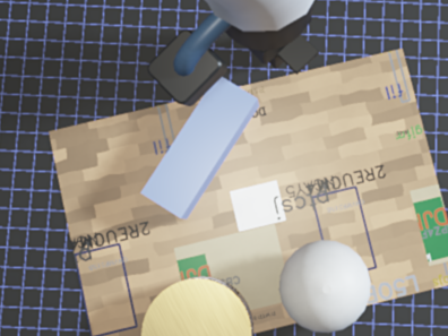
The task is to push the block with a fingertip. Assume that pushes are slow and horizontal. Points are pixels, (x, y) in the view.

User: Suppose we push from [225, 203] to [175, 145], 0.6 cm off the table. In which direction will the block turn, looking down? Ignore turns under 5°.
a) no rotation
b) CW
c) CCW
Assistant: b
